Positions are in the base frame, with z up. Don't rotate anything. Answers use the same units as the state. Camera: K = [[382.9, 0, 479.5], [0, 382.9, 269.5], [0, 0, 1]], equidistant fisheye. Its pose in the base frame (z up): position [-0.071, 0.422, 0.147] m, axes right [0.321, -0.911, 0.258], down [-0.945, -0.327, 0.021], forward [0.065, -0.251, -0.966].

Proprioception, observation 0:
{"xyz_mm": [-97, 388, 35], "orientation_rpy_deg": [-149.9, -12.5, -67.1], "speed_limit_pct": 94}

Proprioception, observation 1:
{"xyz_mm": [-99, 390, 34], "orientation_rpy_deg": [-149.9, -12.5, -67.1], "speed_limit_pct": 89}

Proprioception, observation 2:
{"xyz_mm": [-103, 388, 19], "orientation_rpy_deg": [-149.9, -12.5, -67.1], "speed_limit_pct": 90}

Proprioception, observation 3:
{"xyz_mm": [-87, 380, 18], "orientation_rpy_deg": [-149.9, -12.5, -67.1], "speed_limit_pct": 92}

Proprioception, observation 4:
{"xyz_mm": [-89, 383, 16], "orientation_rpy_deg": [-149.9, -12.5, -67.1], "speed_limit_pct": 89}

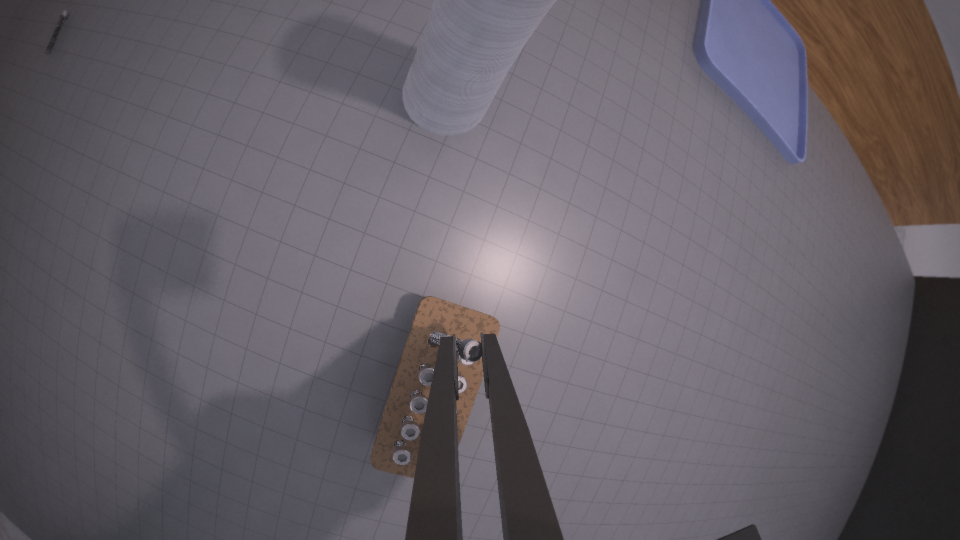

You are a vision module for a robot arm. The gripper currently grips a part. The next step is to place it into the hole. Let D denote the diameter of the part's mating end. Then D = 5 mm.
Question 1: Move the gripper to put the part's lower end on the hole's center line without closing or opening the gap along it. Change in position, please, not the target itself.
[-3, -1, 0]
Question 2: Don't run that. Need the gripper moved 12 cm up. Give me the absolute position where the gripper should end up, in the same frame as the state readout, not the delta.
[-89, 383, 136]
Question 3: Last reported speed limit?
89%
